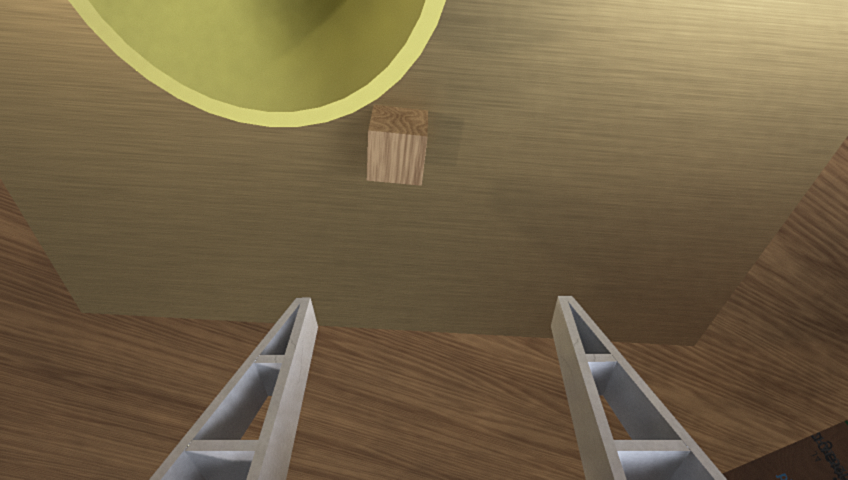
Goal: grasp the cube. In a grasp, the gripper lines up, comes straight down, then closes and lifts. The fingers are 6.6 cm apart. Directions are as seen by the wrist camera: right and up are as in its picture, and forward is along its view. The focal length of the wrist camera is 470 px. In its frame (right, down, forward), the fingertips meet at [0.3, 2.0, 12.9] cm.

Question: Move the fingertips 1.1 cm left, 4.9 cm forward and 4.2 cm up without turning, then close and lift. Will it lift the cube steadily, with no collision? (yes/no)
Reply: no
